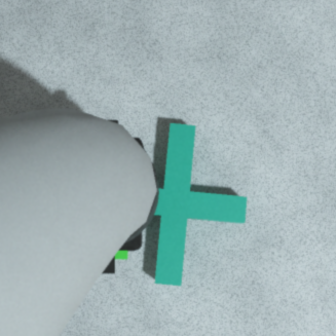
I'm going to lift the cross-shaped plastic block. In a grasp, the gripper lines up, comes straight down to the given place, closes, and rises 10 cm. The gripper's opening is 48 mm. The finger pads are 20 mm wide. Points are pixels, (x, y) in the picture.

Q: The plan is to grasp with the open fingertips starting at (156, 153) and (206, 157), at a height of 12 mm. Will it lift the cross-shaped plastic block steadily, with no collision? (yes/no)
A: yes
